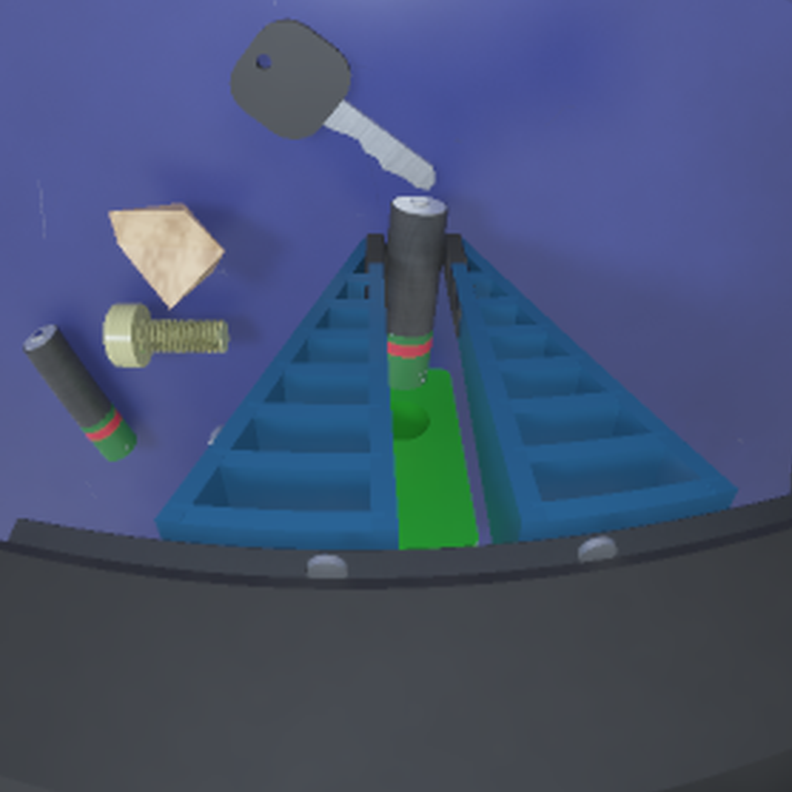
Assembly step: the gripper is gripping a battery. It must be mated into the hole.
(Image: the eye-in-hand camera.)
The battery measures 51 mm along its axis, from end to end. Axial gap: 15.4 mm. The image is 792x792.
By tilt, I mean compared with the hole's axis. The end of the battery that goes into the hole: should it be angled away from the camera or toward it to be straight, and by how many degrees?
Away from the camera, 6°
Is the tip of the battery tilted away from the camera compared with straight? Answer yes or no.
no
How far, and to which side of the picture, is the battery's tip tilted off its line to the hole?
5° to the left
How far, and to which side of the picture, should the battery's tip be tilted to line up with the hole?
5° to the right
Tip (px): (400, 376)
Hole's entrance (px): (400, 420)
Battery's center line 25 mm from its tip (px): (409, 295)
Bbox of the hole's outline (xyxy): [371, 401, 429, 440]
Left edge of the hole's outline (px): (370, 419)
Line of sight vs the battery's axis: 56°
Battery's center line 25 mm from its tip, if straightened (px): (401, 300)
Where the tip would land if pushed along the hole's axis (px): (400, 416)
